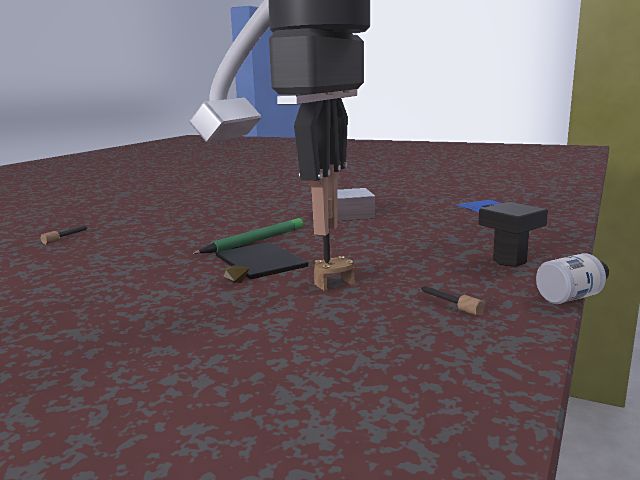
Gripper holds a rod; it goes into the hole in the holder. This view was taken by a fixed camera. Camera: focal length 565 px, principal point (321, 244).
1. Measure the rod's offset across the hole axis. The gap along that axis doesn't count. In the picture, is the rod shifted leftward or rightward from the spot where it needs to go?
It's shifted leftward.
